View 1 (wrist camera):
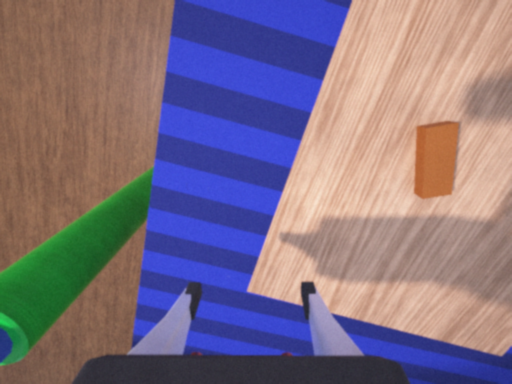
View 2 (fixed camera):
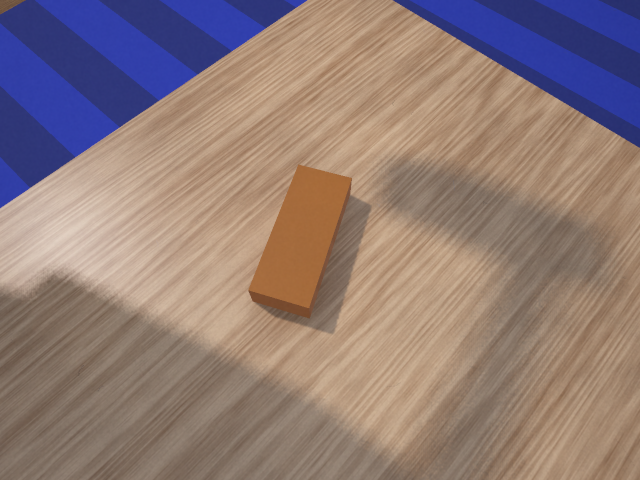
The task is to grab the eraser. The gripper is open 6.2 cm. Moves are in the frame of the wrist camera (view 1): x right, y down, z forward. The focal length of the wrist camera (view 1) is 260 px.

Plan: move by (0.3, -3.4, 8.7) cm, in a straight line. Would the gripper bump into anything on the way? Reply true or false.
true

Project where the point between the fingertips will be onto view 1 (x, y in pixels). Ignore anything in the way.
(255, 218)

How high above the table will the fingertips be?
-1.0 cm

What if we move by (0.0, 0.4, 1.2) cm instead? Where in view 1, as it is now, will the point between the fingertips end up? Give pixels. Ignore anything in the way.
(251, 286)

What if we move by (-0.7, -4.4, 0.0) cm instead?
(239, 217)
